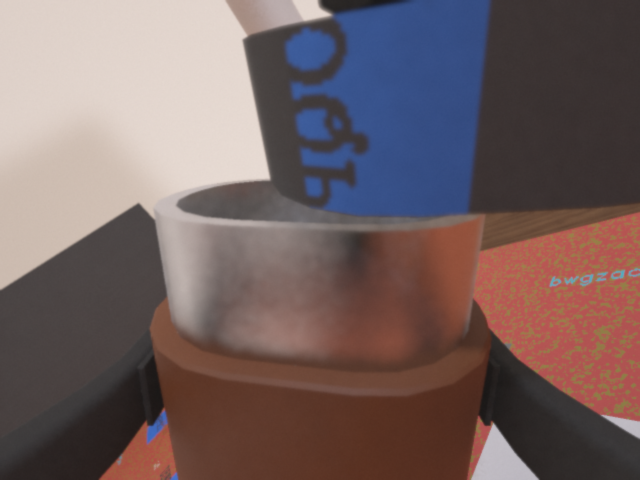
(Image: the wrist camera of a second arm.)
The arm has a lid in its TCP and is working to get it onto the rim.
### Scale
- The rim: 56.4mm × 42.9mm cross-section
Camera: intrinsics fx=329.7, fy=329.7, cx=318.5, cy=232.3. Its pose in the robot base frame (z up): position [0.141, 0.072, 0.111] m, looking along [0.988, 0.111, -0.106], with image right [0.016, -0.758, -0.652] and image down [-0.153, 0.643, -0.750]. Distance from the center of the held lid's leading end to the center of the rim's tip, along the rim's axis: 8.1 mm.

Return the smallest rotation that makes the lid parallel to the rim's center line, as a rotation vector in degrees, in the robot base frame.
[6, 8, 8]
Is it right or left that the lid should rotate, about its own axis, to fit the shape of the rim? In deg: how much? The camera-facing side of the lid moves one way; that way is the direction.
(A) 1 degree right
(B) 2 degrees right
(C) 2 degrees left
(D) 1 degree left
C
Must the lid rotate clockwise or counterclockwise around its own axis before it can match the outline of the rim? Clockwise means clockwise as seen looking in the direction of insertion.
Clockwise
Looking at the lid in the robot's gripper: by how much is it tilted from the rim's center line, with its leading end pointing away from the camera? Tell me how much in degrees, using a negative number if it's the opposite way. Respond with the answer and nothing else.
12
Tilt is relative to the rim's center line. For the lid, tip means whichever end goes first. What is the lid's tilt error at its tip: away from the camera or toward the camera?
The tip is off by 12° away from the camera.
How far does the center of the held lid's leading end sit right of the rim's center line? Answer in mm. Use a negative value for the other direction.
23.3
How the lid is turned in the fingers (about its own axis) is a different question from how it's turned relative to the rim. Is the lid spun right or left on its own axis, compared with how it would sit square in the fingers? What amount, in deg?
Right, 33 degrees
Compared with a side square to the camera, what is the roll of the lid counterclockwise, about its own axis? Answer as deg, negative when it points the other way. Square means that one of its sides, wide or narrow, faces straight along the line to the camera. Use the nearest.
14
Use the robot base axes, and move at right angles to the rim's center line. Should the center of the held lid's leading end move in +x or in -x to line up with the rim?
+x
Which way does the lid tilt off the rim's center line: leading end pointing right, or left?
Right
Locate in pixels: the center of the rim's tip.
(317, 195)
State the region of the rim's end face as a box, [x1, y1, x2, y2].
[154, 178, 486, 230]
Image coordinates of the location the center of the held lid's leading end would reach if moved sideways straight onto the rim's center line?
(317, 150)
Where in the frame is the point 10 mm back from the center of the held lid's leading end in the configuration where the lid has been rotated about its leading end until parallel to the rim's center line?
(461, 86)
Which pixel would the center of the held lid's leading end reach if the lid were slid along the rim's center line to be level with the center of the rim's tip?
(448, 199)
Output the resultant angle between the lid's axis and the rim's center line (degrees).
13 degrees
